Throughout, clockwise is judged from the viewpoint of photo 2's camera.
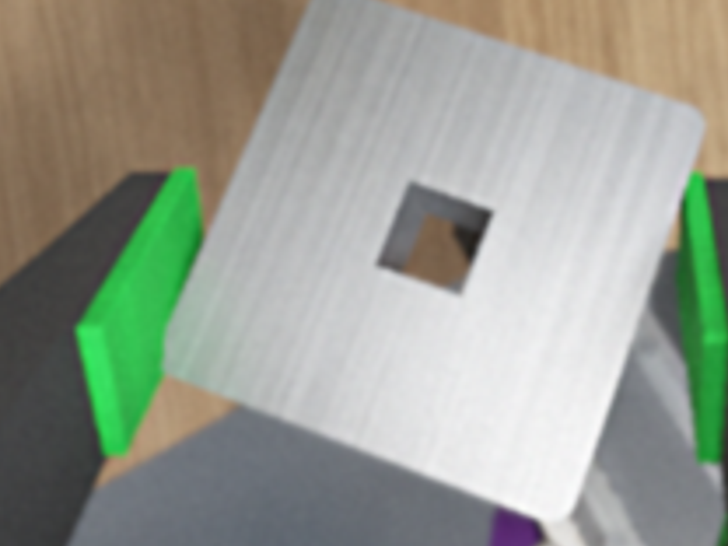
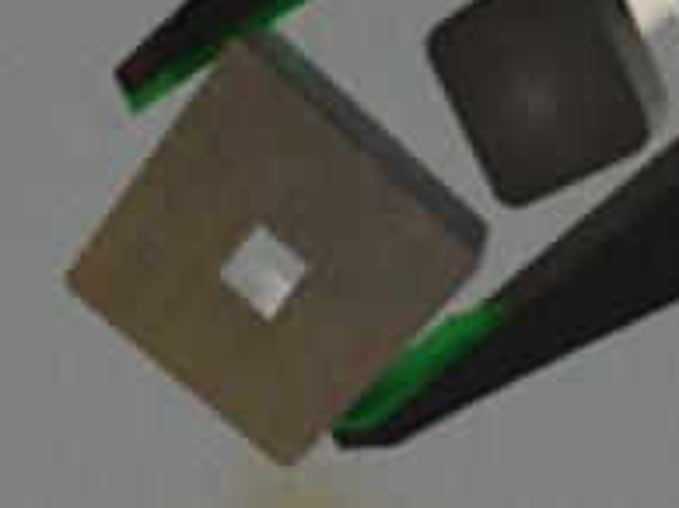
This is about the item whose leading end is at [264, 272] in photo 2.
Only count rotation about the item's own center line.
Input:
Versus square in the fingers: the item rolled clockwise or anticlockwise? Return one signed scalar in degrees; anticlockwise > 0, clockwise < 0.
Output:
19.4
